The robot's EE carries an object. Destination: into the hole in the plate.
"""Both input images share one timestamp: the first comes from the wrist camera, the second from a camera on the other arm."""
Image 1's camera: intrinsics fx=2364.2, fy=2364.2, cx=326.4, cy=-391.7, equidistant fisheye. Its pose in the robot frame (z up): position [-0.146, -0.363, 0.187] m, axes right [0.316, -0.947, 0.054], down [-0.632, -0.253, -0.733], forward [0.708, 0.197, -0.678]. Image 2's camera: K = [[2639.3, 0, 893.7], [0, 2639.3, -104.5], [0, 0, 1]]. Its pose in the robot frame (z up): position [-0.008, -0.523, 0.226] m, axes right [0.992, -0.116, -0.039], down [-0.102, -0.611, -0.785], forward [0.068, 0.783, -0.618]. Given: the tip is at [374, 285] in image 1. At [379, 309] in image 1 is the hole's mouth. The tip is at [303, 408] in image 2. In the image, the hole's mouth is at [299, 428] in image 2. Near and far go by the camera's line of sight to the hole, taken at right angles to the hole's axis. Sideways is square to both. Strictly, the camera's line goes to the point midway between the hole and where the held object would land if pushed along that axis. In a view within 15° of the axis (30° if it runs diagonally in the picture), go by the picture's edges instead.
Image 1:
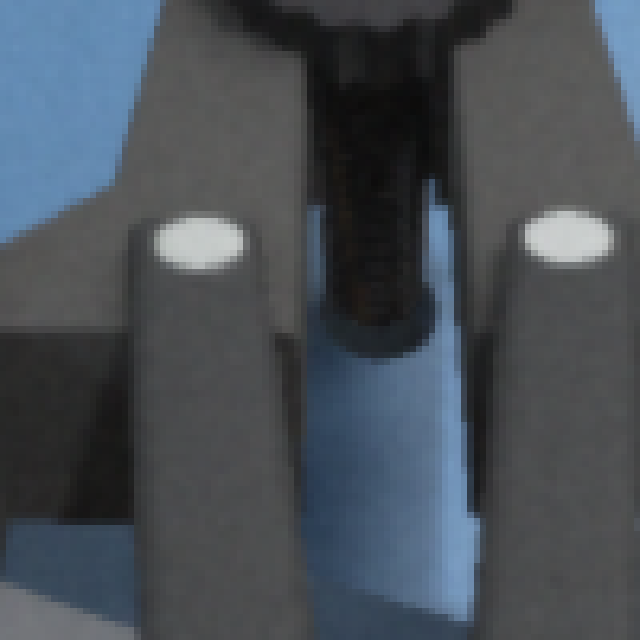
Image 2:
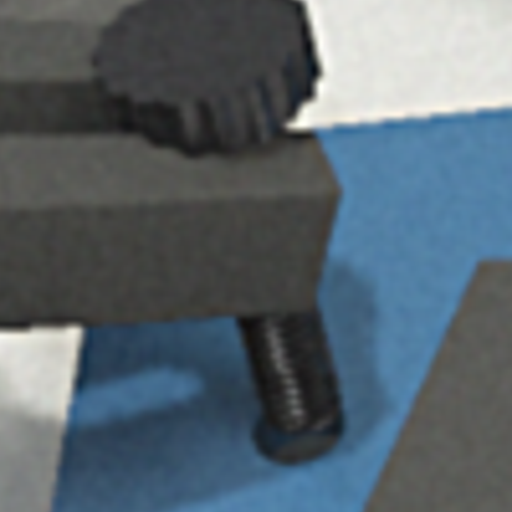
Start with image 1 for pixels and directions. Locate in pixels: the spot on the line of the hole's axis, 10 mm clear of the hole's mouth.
[389, 241]
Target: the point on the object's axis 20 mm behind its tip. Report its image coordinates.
[373, 140]
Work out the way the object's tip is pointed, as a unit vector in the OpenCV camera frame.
[0.02, 0.73, 0.68]
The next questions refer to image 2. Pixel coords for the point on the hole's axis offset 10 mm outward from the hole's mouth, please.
[280, 359]
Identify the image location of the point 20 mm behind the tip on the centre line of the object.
[261, 255]
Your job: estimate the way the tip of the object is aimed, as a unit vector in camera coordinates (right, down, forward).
[0.07, 0.82, 0.56]
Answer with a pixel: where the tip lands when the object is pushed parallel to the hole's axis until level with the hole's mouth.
[307, 421]
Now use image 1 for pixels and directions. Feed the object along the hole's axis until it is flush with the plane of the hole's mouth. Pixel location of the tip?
[372, 298]
